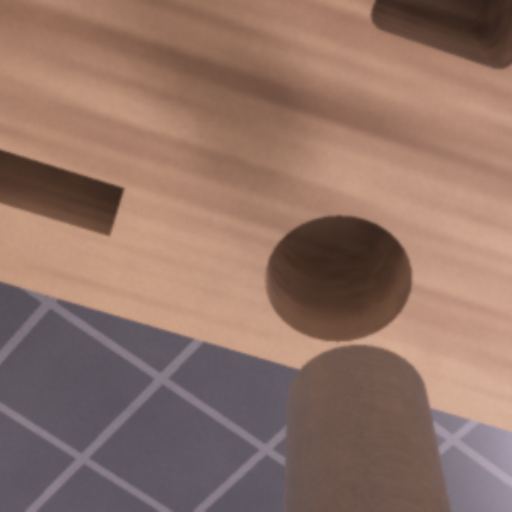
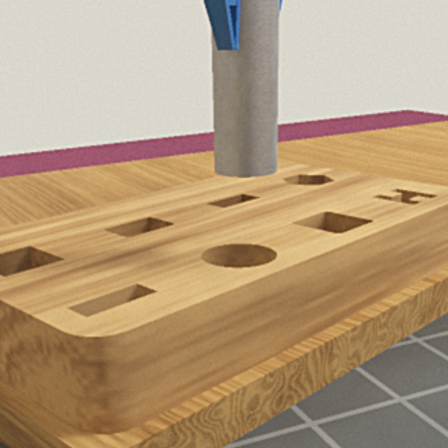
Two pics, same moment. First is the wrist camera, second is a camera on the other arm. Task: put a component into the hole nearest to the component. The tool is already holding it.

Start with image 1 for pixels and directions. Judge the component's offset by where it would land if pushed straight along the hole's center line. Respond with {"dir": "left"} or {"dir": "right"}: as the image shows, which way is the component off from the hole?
{"dir": "right"}
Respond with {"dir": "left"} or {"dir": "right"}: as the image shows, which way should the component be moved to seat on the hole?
{"dir": "left"}
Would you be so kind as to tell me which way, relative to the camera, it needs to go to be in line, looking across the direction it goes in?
Toward the camera
